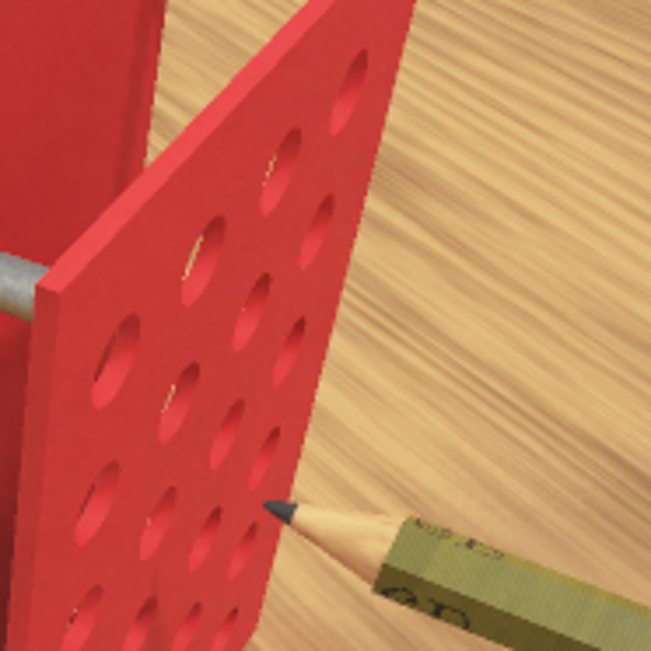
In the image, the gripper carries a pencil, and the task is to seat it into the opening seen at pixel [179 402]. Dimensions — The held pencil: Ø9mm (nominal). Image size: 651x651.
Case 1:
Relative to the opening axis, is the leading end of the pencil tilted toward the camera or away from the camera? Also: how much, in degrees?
Toward, 3 degrees
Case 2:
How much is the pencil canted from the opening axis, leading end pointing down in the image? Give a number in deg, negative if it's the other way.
-1
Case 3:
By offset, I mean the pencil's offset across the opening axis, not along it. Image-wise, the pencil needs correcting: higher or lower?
Higher
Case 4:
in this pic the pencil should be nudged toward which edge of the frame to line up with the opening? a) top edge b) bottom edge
a
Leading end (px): (264, 503)
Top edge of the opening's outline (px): (196, 361)
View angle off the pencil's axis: 82 degrees
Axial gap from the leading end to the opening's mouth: 12.5 mm
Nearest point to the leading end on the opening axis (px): (291, 443)
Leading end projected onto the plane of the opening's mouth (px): (154, 460)
